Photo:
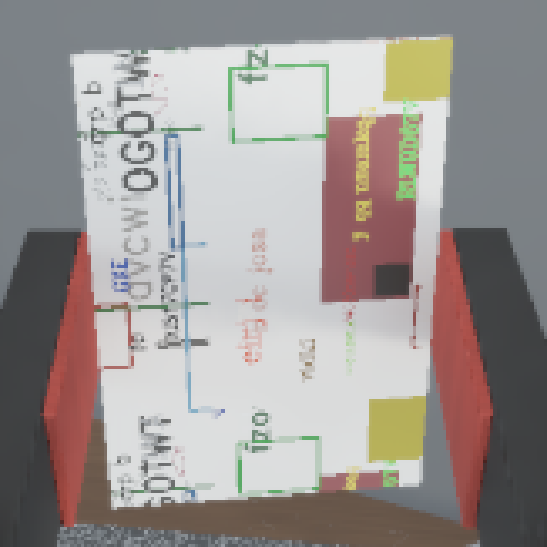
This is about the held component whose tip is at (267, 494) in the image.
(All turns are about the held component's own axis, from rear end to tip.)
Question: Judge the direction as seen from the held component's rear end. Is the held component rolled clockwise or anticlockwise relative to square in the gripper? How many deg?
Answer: Anticlockwise, 6°

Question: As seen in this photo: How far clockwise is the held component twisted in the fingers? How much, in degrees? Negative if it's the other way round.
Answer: -6
